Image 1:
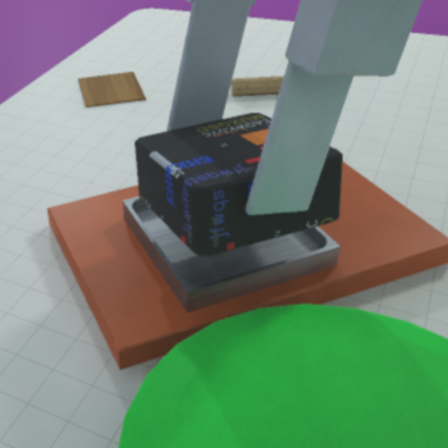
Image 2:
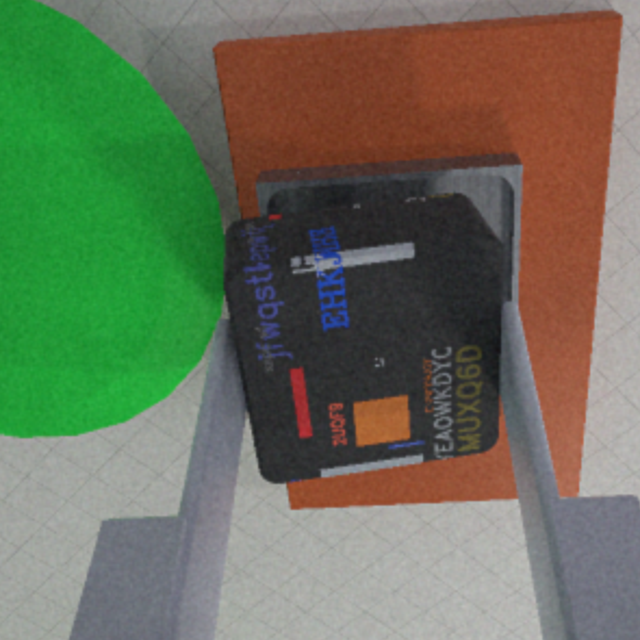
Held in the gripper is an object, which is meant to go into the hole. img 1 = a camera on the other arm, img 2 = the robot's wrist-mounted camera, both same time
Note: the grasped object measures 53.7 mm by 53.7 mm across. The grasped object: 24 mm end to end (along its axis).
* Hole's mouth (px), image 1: [223, 221]
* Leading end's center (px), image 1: [232, 207]
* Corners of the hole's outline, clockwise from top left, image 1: [127, 201], [250, 169], [334, 245], [189, 288]
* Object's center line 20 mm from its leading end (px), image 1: [231, 156]
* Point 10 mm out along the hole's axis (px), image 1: [224, 200]
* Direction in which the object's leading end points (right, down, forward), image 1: [0.11, 0.91, 0.41]
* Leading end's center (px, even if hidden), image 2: [358, 314]
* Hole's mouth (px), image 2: [394, 293]
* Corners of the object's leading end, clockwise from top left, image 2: [226, 223], [468, 193], [468, 390], [262, 420]
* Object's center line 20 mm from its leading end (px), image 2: [371, 360]
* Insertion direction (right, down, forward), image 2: [0.02, -0.53, 0.85]
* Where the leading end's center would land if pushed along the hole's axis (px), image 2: [359, 289]
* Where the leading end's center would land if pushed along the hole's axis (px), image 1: [231, 235]

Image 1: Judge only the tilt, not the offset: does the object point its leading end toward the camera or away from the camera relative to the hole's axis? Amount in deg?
Toward, 8.3 degrees

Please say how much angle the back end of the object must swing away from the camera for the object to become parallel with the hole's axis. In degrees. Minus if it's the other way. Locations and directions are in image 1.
-8.3

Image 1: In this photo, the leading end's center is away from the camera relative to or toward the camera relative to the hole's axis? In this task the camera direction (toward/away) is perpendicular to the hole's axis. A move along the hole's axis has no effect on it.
Toward

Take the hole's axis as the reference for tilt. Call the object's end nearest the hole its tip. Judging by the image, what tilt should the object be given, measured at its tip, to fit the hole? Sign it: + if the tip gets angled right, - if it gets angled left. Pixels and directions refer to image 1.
-3.6°

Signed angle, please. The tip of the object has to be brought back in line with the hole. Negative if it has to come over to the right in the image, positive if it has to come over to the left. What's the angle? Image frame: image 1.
3.6°

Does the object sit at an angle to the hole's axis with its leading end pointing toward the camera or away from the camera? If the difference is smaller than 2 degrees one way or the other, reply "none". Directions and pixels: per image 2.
none
